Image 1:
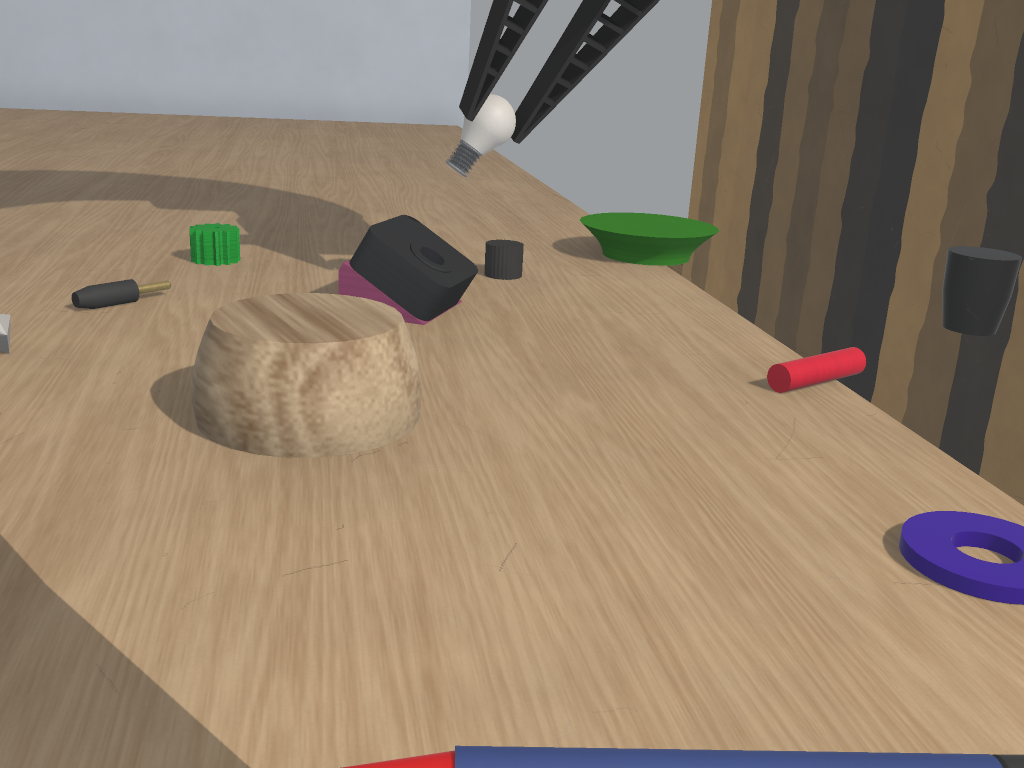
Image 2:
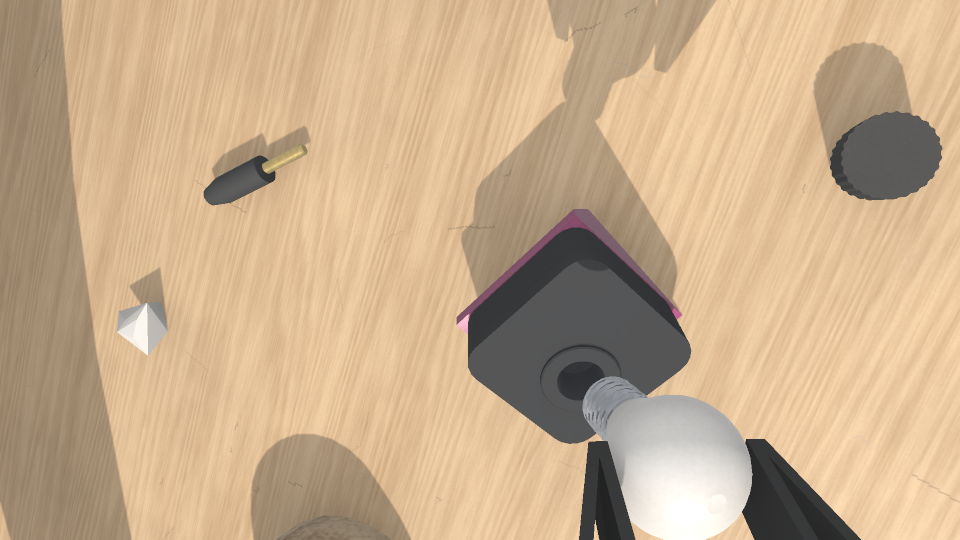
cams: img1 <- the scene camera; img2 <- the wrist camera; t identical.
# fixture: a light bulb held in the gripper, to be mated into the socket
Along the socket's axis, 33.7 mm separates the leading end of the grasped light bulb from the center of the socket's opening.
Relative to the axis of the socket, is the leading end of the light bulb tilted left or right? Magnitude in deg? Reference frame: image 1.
Left, 3.4°

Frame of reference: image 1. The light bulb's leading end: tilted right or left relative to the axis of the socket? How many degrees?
Left, 3.4°

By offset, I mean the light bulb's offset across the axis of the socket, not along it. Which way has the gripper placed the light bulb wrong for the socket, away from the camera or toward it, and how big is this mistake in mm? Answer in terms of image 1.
Away from the camera, 17.3 mm.

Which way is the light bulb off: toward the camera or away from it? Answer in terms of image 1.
Away from the camera, 17.3 mm.

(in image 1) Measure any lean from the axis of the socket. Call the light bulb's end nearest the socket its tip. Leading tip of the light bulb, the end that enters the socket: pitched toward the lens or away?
Toward the lens

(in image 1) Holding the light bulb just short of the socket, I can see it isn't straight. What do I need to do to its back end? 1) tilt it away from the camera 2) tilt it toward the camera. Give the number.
2
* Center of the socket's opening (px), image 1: (432, 255)
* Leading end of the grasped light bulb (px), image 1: (455, 169)
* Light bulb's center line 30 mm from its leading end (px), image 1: (495, 113)
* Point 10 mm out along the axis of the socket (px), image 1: (443, 237)
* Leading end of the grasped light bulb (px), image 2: (608, 402)
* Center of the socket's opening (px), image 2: (581, 381)
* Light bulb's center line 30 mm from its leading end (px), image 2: (689, 478)
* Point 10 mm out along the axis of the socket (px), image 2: (587, 406)
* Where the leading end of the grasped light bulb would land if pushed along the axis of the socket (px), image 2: (582, 315)
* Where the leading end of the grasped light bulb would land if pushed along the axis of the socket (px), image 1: (418, 230)
